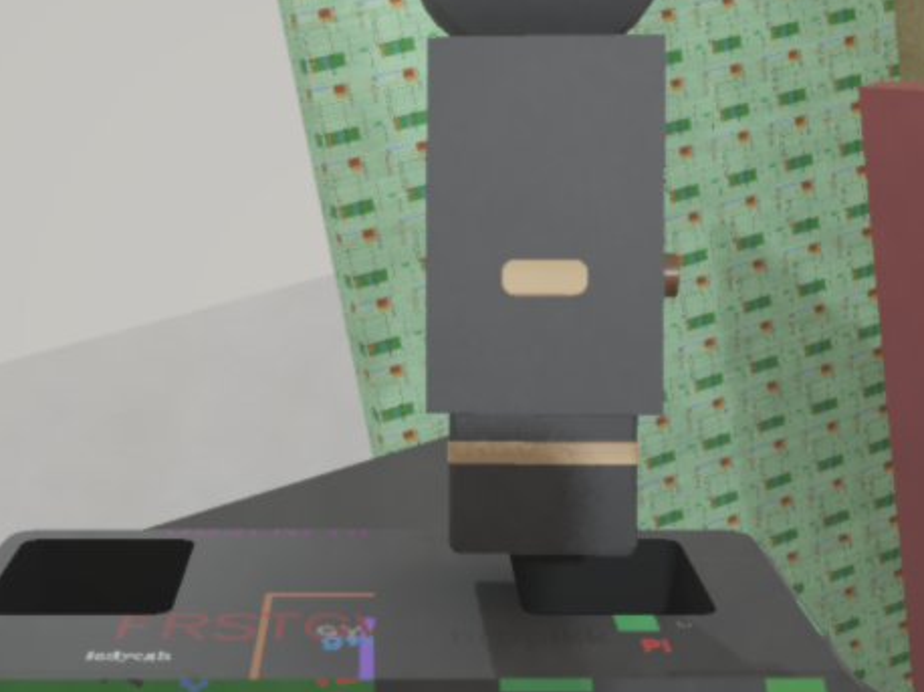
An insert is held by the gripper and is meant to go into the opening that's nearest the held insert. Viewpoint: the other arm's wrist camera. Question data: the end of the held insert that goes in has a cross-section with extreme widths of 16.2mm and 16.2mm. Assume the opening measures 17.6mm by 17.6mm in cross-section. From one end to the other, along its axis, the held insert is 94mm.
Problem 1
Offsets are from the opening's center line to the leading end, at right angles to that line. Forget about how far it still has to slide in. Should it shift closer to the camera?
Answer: No

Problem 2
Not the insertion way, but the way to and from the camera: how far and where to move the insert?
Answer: 5.0 mm farther from the camera

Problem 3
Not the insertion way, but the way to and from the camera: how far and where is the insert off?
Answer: 5.0 mm too close to the camera

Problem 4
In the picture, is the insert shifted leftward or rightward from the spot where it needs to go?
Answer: It's shifted leftward.

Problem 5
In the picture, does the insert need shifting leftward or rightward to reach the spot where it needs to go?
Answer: It needs shifting rightward.

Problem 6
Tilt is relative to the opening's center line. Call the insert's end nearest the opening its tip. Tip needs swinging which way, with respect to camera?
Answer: Away from the camera.

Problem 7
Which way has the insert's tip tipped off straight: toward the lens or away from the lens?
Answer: Toward the lens, by 12.2°.

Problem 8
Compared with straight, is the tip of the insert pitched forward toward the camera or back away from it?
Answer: The tip is pitched forward toward the camera.

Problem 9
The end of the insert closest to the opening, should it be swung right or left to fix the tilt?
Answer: It should be swung left.

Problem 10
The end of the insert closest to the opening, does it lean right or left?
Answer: It leans right.

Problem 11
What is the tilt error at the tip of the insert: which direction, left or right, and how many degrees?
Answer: Right, 1.8°
